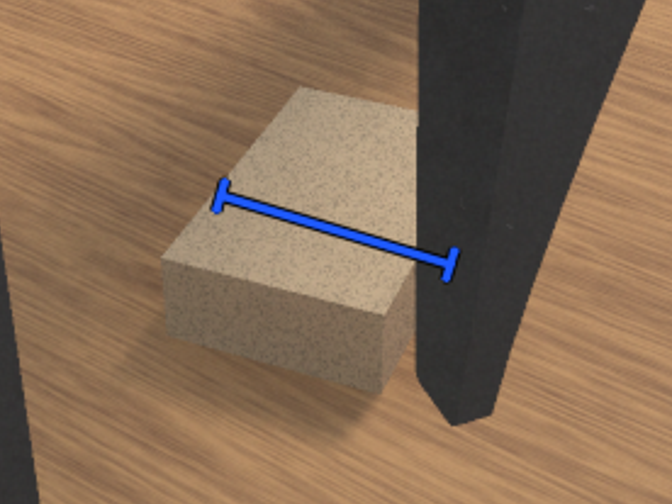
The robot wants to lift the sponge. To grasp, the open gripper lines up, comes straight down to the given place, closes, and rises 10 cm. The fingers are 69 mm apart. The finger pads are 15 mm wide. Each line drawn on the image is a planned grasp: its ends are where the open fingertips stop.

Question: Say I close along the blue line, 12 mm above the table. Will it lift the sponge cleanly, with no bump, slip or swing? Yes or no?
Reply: Yes
